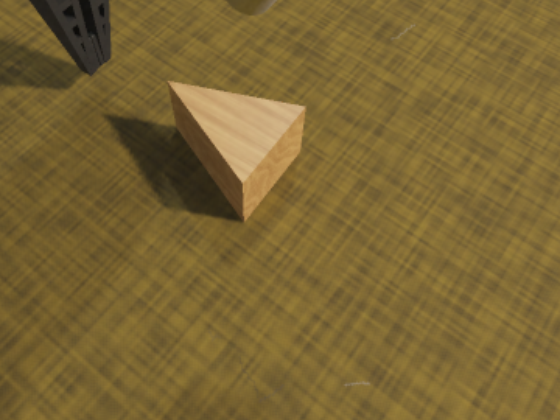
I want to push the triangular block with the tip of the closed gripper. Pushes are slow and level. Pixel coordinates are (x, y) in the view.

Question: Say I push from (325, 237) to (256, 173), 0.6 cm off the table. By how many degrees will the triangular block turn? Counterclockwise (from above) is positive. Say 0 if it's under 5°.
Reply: 0
